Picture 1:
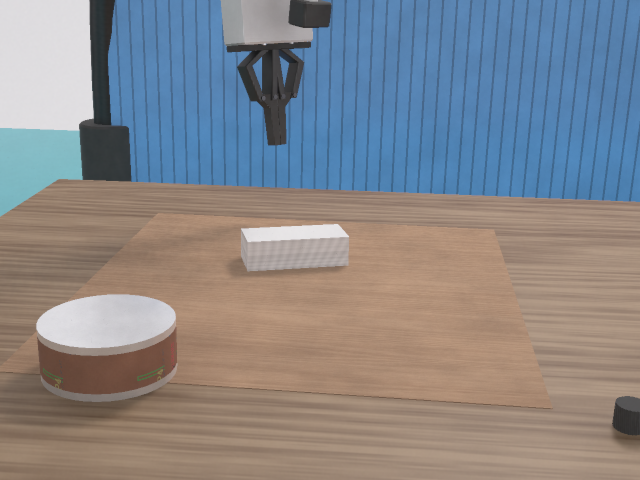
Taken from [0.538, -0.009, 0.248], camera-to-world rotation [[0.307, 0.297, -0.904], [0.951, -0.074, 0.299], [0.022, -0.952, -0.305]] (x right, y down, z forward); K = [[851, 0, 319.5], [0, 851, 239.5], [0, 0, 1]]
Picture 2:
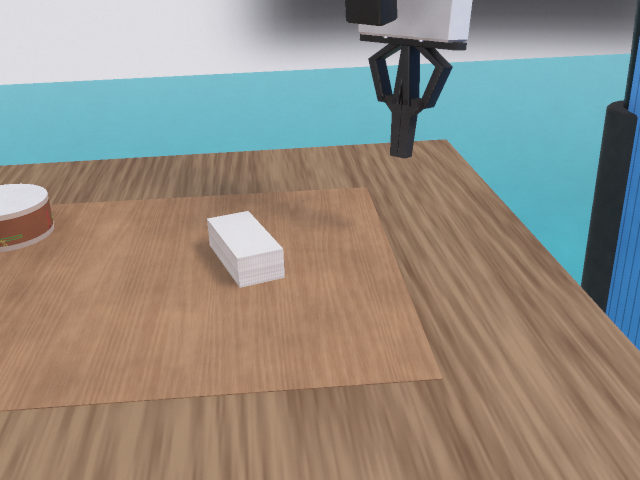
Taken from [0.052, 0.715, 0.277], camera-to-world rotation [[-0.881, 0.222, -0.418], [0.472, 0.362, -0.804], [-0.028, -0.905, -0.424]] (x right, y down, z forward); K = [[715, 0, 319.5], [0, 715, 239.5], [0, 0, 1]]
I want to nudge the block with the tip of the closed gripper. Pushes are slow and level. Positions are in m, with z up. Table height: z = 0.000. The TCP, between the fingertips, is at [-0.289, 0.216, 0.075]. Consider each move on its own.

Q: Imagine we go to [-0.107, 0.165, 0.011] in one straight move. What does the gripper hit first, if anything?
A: The block

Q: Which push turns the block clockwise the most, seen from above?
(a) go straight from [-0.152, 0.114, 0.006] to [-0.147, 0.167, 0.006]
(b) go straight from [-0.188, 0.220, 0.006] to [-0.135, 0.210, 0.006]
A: (b)

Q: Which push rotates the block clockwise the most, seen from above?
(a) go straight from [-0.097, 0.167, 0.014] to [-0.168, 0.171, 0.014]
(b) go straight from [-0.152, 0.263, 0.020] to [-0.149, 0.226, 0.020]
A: (a)

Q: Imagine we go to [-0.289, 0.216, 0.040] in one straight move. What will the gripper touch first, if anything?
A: Nothing

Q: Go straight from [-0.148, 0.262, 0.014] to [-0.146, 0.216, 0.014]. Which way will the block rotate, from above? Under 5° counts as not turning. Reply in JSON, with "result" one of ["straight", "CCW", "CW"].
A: {"result": "straight"}

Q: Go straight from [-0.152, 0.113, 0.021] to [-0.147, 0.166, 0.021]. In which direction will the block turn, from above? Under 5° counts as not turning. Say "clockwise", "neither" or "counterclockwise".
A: neither

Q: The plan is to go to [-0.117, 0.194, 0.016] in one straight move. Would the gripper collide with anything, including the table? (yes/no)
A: yes

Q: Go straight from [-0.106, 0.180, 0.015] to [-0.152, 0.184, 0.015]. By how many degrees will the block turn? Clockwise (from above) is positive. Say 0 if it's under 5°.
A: 32

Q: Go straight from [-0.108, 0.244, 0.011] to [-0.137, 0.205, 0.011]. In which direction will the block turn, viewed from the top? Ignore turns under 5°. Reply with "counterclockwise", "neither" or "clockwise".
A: counterclockwise

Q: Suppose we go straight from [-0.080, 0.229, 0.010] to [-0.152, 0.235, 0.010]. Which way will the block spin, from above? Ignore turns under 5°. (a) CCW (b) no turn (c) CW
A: a

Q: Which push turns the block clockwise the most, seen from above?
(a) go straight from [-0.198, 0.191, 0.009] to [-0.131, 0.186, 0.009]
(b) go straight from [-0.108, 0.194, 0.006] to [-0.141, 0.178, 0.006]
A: (b)

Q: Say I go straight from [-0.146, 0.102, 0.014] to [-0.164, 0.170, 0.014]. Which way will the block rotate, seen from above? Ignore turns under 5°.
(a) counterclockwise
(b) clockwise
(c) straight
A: b

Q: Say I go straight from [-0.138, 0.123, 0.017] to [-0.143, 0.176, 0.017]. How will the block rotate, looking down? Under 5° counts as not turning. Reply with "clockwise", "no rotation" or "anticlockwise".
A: no rotation
